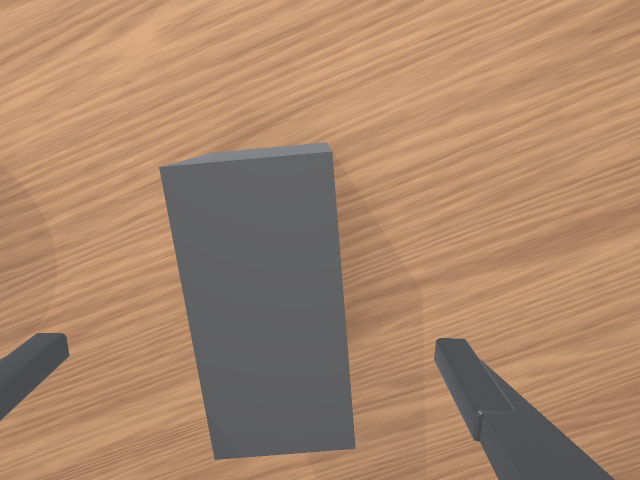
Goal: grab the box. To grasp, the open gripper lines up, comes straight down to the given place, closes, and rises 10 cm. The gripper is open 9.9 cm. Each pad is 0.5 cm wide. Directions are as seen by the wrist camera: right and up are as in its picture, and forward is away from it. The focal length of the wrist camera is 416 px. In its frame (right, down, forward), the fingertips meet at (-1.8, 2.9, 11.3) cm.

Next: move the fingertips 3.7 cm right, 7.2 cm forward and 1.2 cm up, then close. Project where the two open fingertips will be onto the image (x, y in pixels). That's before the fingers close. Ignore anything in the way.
(249, 277) and (472, 281)

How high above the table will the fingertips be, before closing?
2.5 cm

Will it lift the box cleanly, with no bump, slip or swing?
No.
